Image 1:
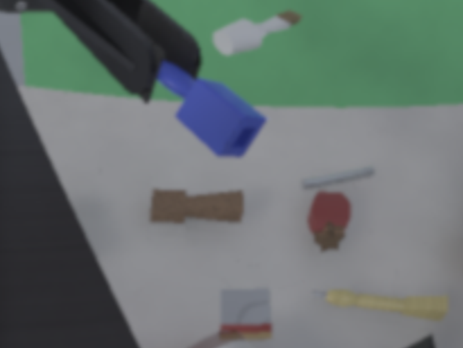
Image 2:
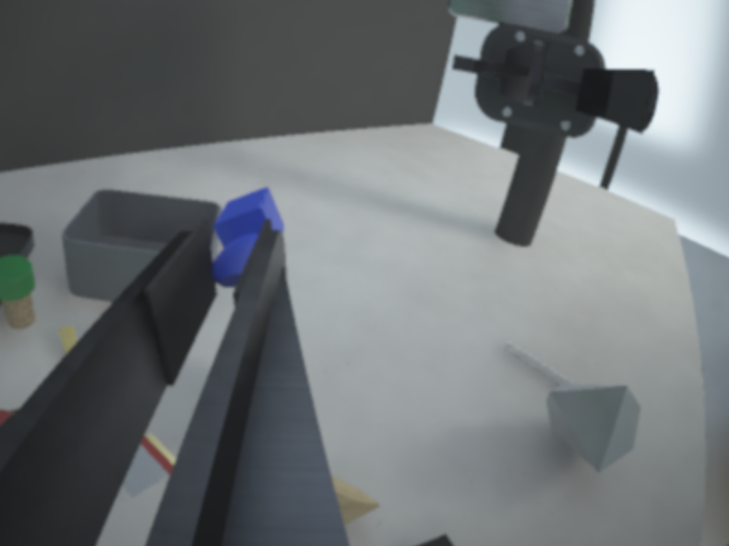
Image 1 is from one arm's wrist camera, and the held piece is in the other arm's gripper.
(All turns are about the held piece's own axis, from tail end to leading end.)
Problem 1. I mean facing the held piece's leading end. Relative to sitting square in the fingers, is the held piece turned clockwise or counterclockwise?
clockwise
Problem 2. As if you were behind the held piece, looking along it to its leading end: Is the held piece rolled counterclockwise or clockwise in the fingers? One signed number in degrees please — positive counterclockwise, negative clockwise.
19
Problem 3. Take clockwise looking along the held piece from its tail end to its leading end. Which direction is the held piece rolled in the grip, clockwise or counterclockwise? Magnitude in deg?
counterclockwise, 19°
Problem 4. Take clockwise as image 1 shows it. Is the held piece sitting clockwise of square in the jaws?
yes
